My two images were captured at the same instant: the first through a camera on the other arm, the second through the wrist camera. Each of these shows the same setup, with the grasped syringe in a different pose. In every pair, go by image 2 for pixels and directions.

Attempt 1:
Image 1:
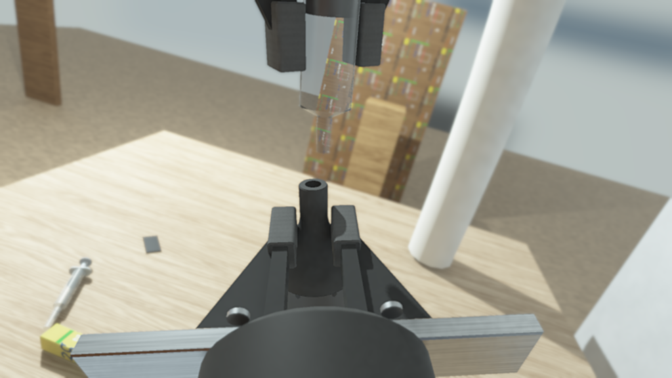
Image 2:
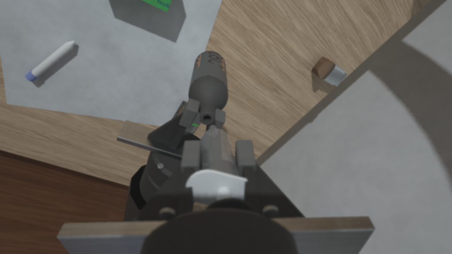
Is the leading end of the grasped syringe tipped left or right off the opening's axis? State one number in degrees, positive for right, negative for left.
-6

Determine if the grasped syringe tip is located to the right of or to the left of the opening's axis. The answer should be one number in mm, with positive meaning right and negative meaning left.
4.1

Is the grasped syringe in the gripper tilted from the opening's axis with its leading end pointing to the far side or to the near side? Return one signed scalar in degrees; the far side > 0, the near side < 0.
4
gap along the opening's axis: 11.8 mm

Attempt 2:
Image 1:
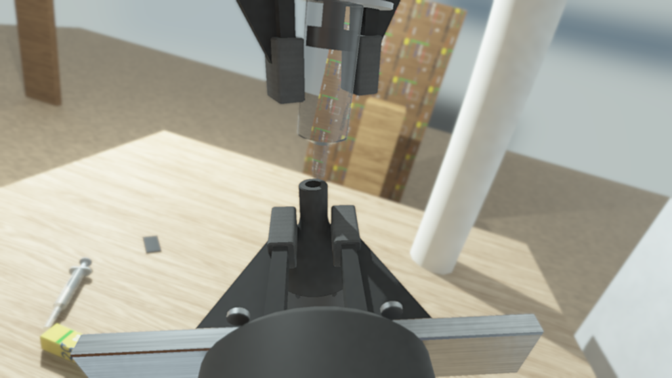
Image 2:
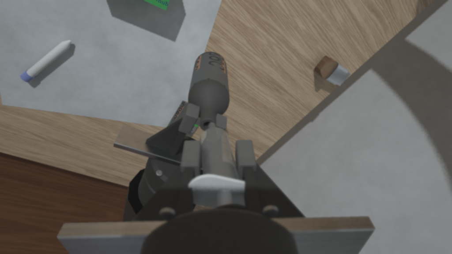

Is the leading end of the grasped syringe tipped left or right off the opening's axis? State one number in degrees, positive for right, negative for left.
-6

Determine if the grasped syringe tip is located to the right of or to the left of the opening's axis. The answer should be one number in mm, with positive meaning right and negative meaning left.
2.8
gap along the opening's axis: 1.9 mm

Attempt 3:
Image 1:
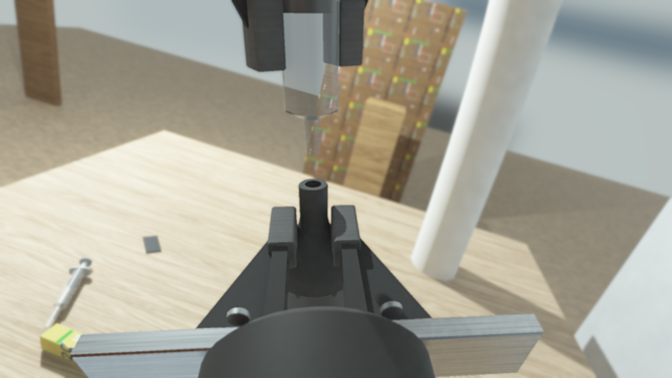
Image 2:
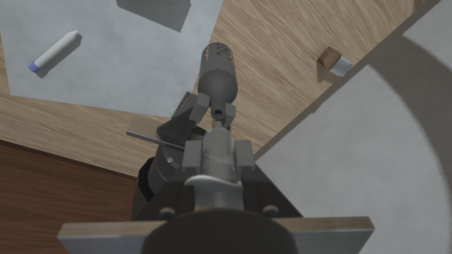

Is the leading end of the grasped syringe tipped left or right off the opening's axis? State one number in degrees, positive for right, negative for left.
0

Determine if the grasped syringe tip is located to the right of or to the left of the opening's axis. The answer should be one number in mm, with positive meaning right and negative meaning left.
0.0

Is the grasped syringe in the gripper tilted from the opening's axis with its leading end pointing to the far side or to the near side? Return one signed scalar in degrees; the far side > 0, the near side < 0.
0
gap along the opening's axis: 11.9 mm

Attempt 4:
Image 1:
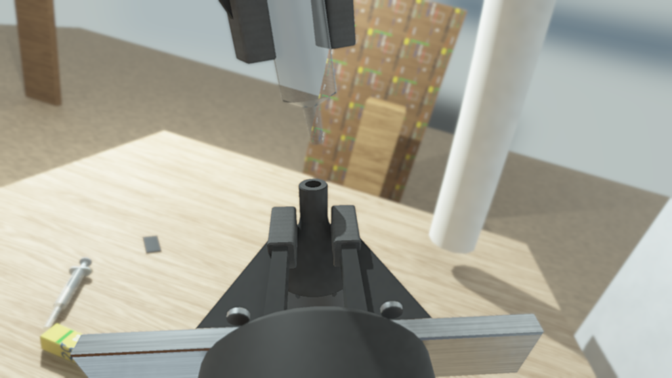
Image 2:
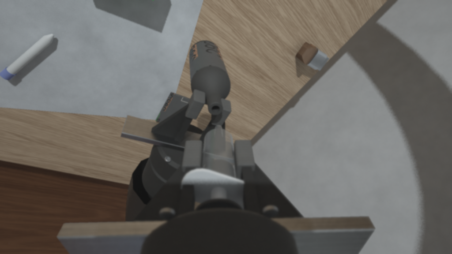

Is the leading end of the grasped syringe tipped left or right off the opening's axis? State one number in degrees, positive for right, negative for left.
6

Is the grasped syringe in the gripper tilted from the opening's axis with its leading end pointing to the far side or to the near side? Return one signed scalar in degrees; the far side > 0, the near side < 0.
7
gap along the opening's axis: 17.1 mm

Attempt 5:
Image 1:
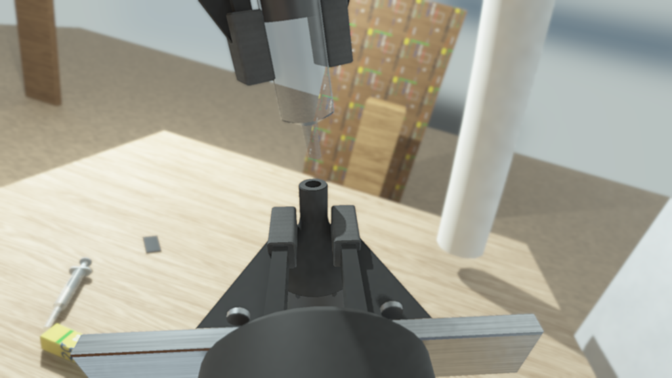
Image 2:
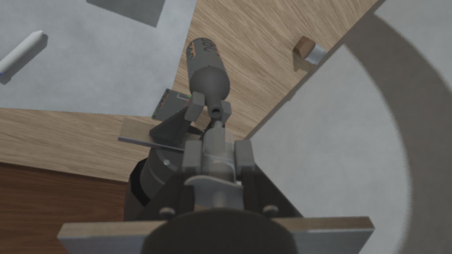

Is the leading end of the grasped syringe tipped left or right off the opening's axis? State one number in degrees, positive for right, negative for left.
7

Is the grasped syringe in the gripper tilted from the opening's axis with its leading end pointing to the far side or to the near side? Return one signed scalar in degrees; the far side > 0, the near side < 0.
3
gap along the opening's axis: 11.0 mm
